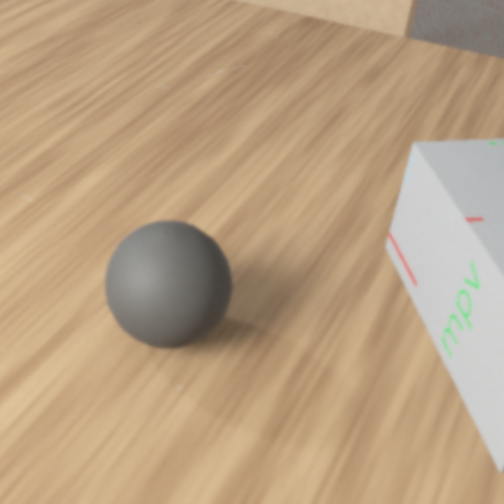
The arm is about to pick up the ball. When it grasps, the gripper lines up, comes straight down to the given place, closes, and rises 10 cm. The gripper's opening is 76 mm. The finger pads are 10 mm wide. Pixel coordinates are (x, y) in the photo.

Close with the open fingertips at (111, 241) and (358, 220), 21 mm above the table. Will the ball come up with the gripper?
No
